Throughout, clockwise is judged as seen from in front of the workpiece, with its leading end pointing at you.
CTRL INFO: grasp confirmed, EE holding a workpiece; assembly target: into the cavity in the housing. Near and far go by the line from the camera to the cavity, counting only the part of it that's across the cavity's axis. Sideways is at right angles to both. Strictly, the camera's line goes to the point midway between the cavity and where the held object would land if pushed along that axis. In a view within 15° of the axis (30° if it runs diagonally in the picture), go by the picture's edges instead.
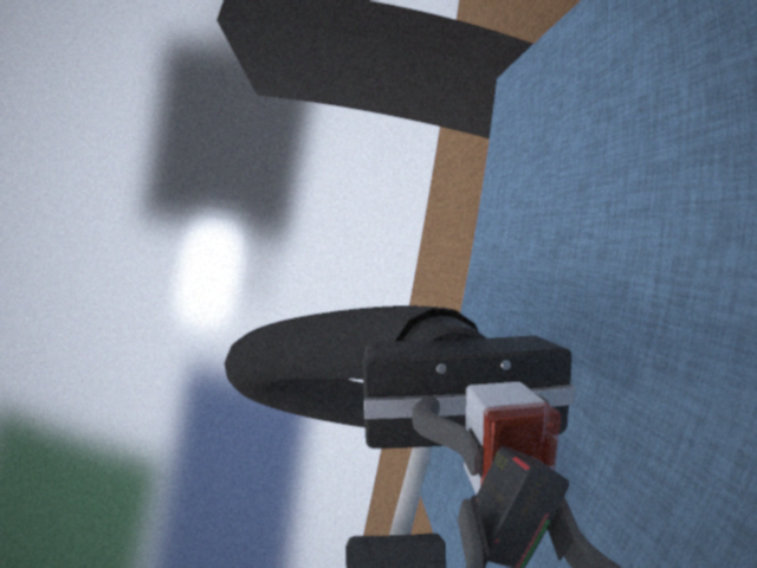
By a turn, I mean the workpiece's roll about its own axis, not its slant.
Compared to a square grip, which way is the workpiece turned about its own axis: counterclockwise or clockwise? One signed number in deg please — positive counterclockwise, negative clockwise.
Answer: 26
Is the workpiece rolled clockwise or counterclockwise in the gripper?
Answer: counterclockwise
